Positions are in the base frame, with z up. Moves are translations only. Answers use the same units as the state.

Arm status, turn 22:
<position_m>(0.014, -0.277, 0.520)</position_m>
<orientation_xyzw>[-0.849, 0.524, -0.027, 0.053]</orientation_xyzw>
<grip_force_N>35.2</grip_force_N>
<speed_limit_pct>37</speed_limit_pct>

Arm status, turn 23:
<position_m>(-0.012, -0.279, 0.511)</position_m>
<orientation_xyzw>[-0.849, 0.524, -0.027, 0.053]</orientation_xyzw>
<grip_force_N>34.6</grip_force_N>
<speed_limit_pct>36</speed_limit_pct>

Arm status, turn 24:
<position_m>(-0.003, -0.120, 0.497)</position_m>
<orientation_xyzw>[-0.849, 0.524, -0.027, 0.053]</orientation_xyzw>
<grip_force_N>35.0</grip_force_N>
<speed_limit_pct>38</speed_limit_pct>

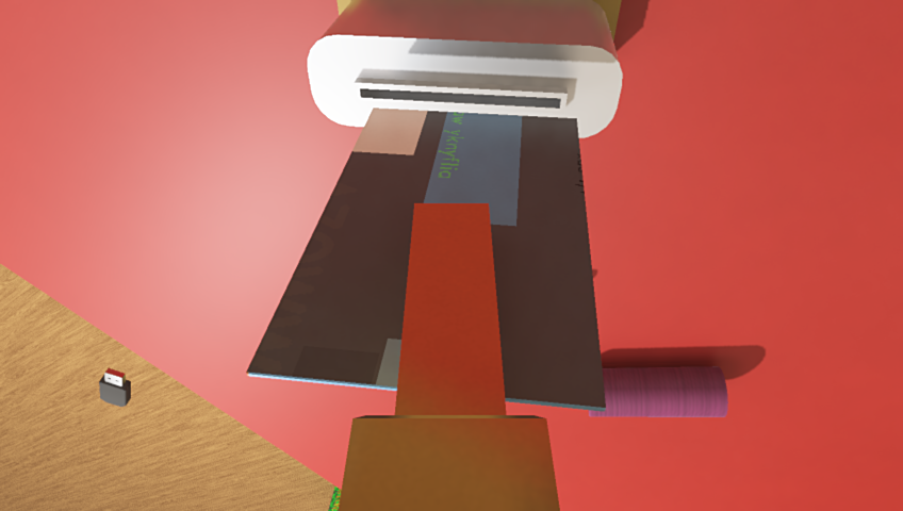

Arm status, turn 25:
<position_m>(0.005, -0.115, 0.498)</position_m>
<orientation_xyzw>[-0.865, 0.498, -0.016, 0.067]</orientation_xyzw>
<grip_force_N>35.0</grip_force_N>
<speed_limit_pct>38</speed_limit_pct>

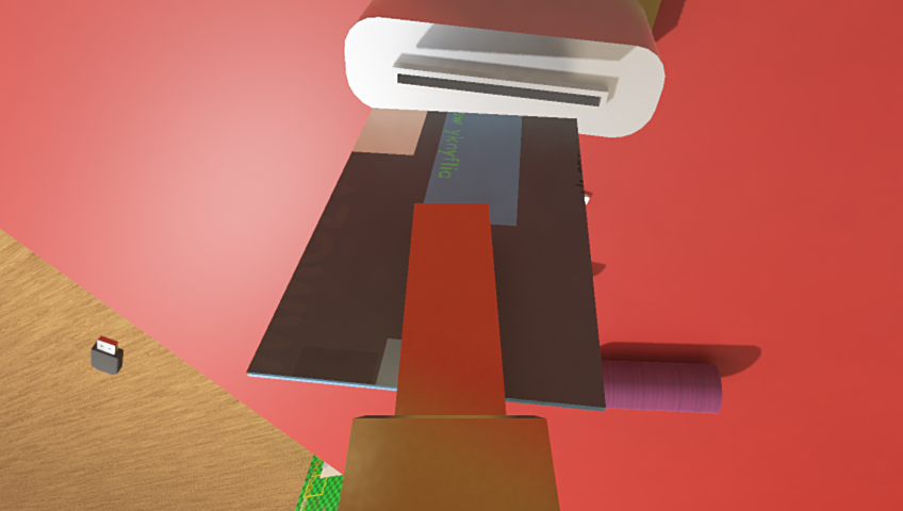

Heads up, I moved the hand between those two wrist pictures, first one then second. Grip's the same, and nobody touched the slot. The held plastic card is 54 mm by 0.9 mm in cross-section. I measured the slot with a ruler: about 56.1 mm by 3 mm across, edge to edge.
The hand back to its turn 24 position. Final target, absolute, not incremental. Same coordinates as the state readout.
(-0.003, -0.120, 0.497)
